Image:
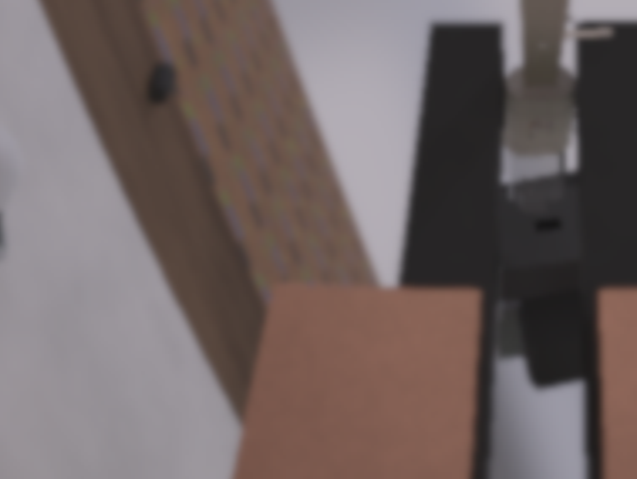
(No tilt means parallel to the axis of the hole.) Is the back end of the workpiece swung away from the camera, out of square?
No

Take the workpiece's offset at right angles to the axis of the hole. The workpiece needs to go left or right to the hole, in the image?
Right

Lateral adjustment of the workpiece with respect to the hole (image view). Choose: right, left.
Right

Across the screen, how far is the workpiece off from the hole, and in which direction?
2.3 mm to the left
